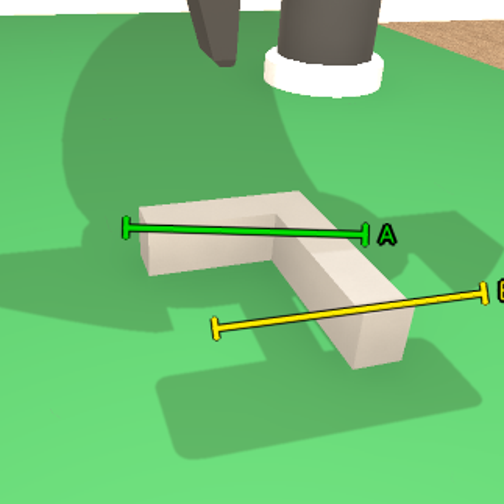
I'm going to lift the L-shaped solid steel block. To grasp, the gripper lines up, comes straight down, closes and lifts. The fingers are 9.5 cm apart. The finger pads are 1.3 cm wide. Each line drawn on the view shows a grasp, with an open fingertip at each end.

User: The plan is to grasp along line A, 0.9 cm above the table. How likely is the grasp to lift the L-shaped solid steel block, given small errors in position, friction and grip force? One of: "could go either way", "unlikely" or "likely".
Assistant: likely
